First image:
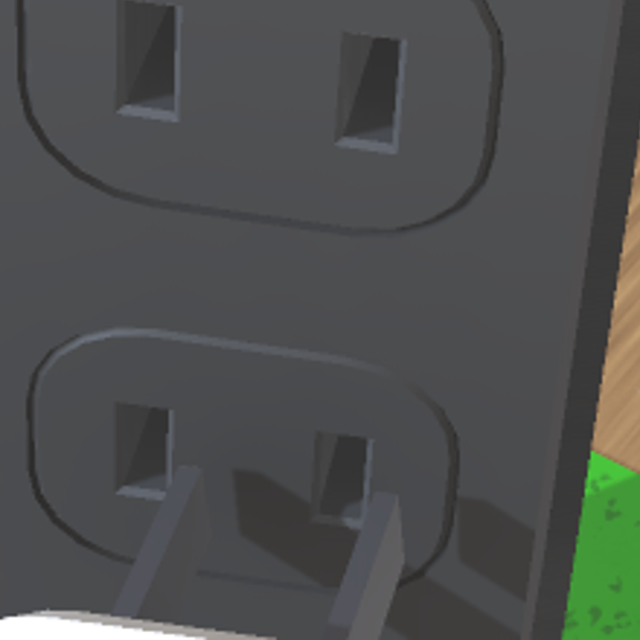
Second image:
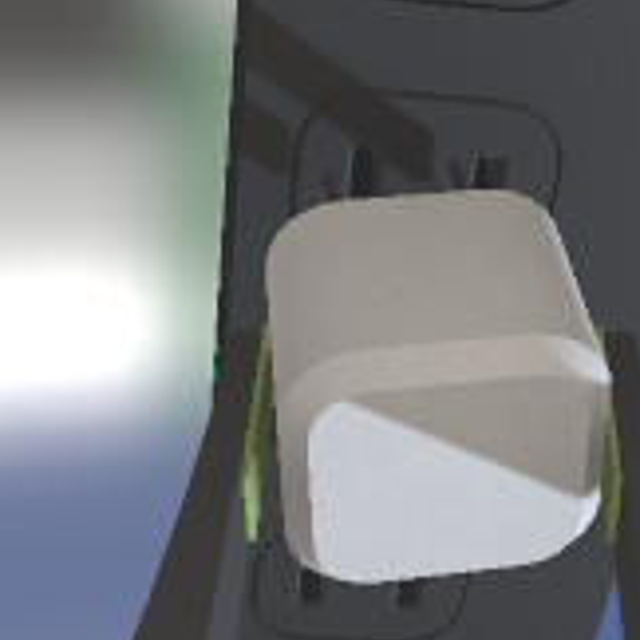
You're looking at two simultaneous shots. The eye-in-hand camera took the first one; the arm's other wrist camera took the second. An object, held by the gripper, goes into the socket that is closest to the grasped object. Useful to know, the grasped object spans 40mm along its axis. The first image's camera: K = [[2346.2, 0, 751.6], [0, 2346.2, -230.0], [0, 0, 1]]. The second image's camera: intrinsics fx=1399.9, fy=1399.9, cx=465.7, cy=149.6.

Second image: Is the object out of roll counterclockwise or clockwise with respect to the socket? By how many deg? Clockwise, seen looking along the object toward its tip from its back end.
Counterclockwise, 7°
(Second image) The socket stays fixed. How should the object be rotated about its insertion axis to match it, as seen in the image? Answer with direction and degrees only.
clockwise 7 degrees
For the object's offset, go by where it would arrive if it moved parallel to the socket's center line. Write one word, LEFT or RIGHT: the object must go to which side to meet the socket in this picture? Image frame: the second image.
RIGHT
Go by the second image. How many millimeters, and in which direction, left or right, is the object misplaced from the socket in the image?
4 mm, left
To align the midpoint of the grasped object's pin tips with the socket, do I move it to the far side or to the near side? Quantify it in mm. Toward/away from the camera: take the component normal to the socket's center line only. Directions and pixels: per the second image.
Far side, 1 mm
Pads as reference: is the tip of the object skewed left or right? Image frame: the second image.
Left
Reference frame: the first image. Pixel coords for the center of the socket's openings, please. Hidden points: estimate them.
[242, 466]
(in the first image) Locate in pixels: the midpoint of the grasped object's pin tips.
[294, 509]
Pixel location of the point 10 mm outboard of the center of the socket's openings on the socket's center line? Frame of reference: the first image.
[202, 594]
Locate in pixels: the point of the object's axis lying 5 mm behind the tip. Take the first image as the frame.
[268, 573]
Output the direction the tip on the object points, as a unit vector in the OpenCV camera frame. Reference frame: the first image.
[0.15, -0.53, 0.84]
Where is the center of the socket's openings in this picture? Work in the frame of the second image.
[425, 184]
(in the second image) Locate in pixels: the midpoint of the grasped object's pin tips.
[389, 189]
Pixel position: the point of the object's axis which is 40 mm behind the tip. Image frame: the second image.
[449, 479]
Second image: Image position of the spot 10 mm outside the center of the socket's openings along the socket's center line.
[430, 244]
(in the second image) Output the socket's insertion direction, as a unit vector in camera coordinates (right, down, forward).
[-0.07, -0.56, 0.82]
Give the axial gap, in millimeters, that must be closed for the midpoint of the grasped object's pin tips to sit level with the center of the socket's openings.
2 mm
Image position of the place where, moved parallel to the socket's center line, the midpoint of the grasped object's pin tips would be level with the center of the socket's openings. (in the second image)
[389, 176]
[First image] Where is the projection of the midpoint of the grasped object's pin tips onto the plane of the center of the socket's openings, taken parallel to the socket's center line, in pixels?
[301, 482]
